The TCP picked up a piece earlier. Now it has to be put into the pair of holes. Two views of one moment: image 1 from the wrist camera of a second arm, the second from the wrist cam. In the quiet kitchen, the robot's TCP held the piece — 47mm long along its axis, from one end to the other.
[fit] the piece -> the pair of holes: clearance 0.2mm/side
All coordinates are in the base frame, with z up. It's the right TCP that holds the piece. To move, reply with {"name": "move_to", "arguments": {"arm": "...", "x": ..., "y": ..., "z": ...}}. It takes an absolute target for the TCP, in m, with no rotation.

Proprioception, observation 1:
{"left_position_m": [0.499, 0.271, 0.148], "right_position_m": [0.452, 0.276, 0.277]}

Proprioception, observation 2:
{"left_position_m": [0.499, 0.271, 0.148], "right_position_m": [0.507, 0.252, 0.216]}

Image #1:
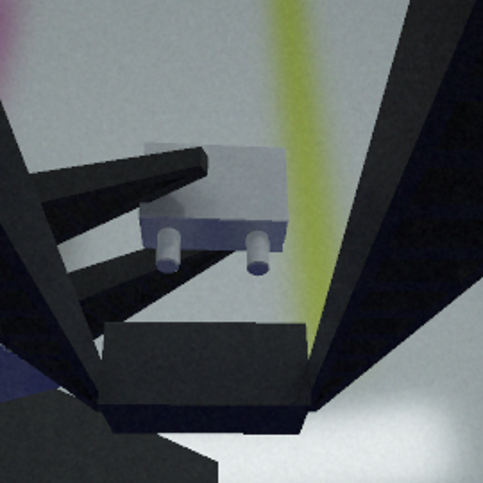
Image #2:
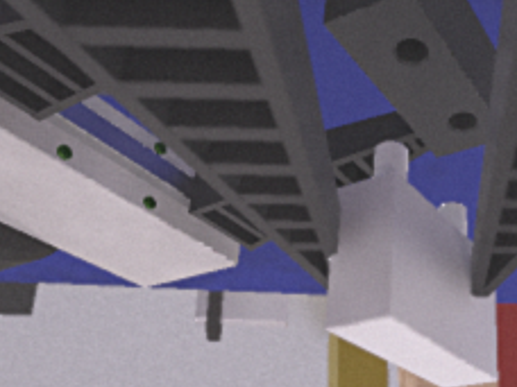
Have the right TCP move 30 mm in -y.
{"name": "move_to", "arguments": {"arm": "right", "x": 0.507, "y": 0.222, "z": 0.216}}
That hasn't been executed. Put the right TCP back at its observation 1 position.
{"name": "move_to", "arguments": {"arm": "right", "x": 0.452, "y": 0.276, "z": 0.277}}
